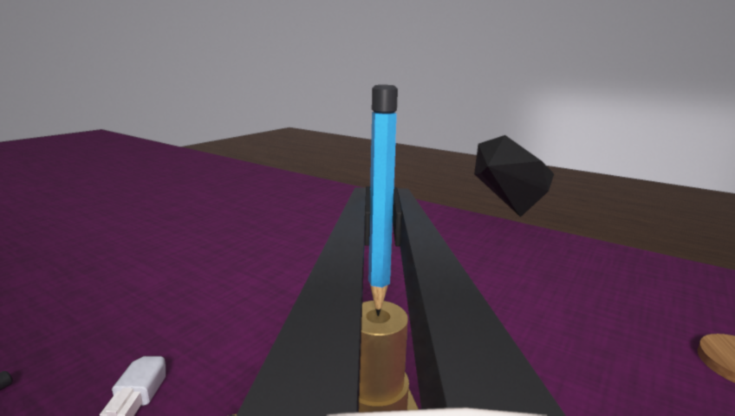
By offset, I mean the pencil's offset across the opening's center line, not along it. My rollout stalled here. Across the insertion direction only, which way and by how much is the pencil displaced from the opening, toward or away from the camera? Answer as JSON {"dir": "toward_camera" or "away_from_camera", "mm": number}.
{"dir": "toward_camera", "mm": 2}
